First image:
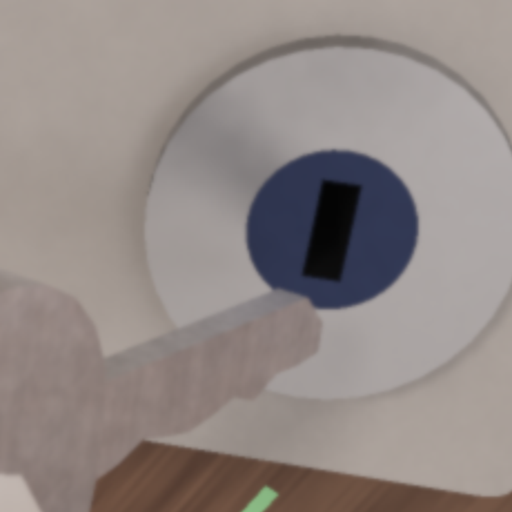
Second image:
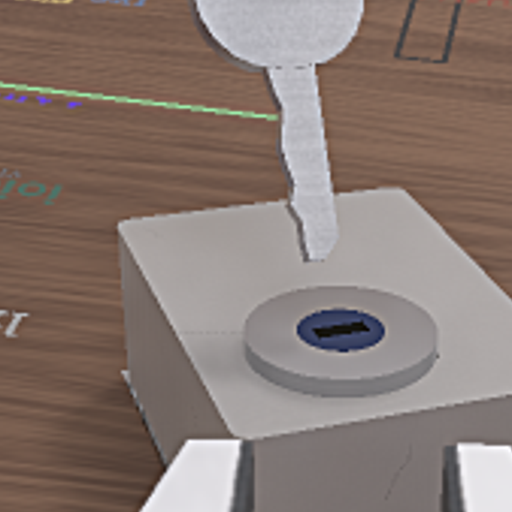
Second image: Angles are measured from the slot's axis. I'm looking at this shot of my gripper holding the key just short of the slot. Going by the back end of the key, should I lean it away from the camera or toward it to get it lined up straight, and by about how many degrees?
Toward the camera, 31°
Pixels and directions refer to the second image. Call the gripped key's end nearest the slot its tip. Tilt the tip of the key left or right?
Left
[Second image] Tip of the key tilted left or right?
Right
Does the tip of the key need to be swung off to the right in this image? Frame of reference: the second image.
No.
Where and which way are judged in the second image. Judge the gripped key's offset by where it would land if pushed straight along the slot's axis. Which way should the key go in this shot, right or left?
It should go right.
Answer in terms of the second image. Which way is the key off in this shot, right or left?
It's off to the left.
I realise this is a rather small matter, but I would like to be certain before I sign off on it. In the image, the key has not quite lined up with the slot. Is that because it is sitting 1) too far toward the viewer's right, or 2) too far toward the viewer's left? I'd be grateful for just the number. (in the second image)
2
